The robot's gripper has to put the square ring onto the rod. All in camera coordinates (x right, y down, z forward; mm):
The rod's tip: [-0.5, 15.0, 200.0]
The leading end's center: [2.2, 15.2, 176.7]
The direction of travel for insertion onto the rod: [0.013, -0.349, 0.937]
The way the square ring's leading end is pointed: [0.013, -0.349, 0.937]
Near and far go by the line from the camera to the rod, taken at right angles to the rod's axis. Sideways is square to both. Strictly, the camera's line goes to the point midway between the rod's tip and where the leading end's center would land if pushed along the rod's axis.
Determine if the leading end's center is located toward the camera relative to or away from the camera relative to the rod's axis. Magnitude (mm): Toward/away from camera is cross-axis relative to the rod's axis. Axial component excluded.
toward, 8.0 mm
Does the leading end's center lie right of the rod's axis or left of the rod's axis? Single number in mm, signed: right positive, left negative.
2.9
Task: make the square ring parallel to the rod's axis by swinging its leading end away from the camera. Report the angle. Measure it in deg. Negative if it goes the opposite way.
0.0
